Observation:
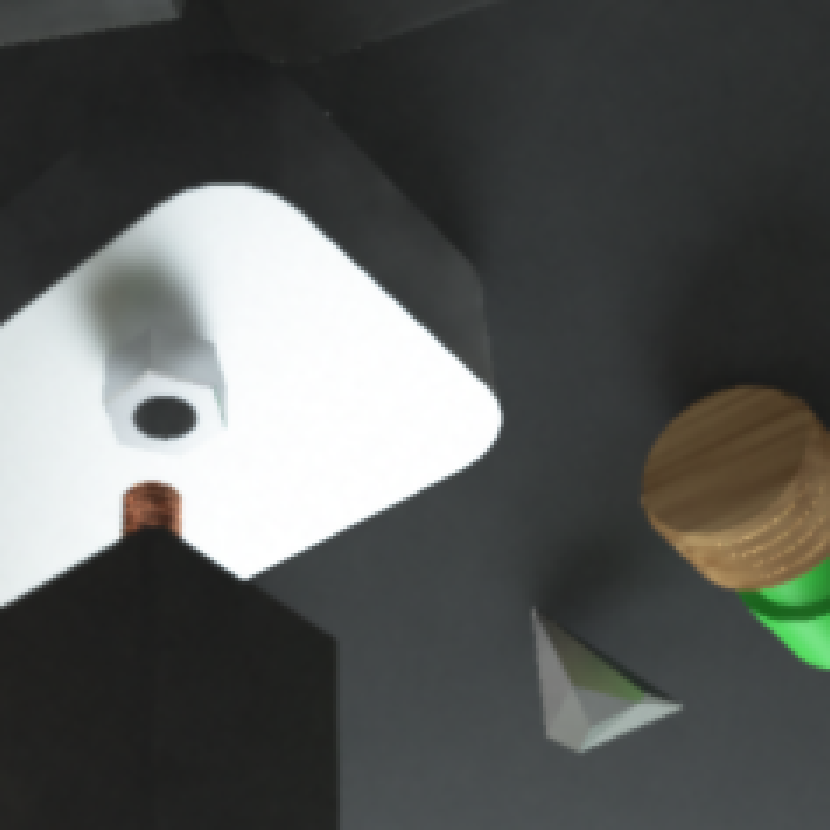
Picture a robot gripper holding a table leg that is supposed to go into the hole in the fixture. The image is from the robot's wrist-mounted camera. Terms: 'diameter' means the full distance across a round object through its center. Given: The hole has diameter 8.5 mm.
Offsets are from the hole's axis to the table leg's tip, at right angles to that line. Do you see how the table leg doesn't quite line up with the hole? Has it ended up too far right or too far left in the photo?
It's ended up too far left.
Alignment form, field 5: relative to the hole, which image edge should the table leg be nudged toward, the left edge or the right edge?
Right edge
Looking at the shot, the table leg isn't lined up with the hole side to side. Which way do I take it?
Right
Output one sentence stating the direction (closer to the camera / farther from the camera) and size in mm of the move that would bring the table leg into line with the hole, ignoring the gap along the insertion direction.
Move it 2 mm closer to the camera.
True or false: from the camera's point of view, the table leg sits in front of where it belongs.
False
